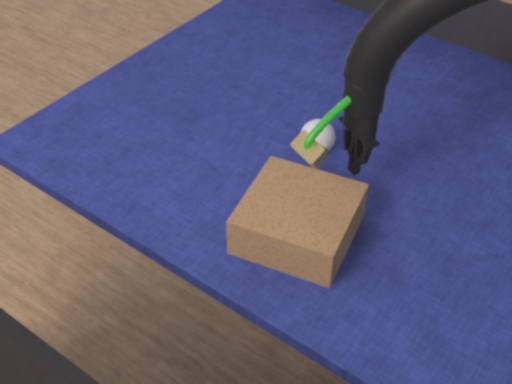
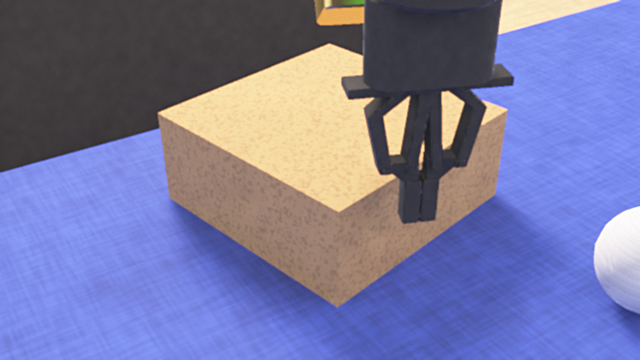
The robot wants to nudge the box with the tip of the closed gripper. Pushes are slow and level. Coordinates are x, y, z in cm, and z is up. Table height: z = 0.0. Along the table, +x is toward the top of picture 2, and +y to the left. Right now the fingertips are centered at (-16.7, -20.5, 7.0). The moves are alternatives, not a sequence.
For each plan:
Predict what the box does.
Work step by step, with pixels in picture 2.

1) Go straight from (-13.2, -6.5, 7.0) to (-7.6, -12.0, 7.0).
Center of mass: (332, 155)
Path: (195, 185) to (283, 142)
Looking along the push, its line passes 0.1 cm left of the center of mass.
That leaves almost no lever to turn it.
Answer: It slides along with almost no turn.

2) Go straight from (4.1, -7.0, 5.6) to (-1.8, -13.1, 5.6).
Center of mass: (332, 155)
Path: (232, 89) to (301, 121)
Looking along the push, its line passes 0.1 cm right of the center of mass.
That leaves almost no lever to turn it.
Answer: It slides along with almost no turn.
